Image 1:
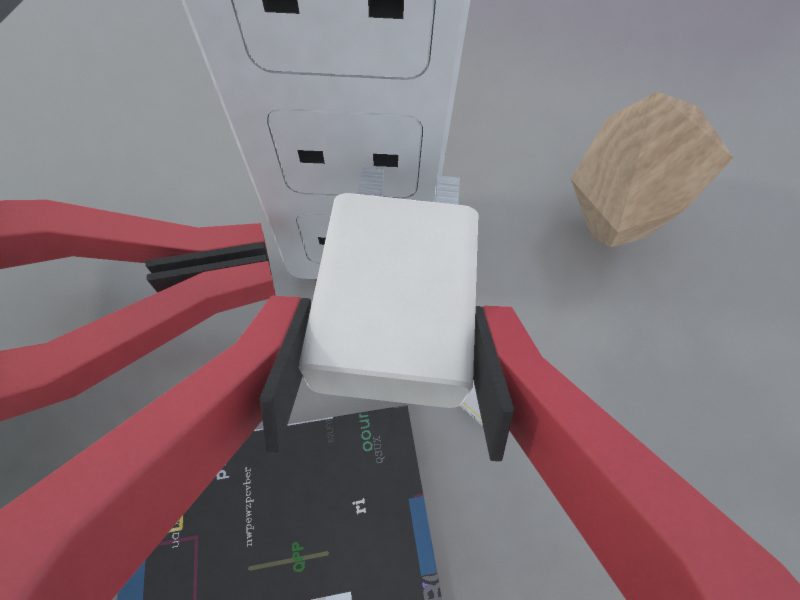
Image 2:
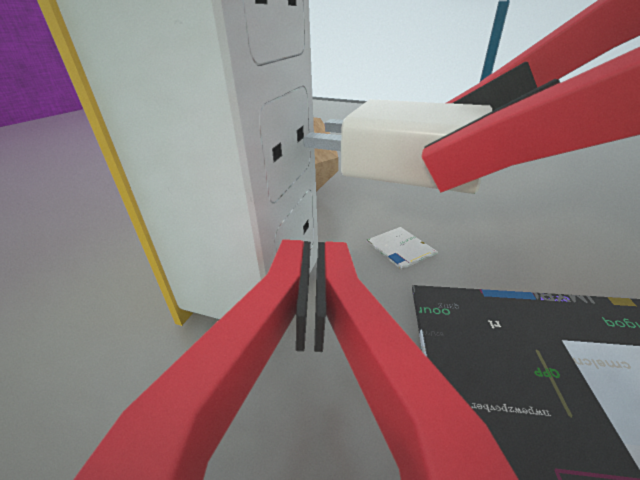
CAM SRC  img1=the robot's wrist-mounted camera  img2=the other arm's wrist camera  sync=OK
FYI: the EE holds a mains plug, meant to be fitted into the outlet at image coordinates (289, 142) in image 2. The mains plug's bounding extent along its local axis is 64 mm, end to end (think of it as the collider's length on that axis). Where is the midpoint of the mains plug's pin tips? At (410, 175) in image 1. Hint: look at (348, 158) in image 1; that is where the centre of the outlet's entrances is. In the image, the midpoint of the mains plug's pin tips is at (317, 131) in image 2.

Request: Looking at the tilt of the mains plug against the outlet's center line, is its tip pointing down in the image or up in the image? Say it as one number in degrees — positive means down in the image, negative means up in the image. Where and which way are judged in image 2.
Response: -1
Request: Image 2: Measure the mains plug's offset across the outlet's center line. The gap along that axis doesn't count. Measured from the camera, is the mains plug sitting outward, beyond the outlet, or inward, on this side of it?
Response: Outward
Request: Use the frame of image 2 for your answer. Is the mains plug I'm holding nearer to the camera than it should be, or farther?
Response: It's farther than it should be.
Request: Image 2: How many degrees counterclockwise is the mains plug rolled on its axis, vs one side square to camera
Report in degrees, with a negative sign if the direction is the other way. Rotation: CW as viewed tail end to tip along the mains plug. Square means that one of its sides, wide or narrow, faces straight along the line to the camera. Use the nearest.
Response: 17
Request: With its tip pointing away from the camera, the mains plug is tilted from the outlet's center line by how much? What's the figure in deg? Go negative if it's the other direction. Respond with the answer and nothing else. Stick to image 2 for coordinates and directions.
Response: 4
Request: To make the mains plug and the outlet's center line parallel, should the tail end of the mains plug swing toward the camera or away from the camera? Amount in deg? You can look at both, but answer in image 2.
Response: Away, 4°
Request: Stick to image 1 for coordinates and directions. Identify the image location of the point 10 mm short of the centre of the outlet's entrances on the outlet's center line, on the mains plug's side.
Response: (345, 185)
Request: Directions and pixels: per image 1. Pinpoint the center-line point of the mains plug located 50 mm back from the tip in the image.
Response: (391, 333)
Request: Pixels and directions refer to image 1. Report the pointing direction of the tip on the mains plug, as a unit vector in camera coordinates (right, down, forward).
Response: [0.10, -0.89, 0.45]
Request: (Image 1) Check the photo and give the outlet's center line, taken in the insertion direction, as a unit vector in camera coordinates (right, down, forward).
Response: [0.03, -0.89, 0.45]
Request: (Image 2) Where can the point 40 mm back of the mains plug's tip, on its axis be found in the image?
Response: (414, 141)
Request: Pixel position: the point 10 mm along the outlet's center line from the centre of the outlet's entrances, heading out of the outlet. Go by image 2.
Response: (314, 144)
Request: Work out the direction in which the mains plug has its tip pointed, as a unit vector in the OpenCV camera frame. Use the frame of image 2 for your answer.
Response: [-0.92, -0.20, 0.33]
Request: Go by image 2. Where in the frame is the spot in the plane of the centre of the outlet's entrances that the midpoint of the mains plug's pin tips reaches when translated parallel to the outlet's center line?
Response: (307, 131)
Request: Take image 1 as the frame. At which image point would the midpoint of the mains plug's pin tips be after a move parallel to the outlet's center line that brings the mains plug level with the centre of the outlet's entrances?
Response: (411, 164)
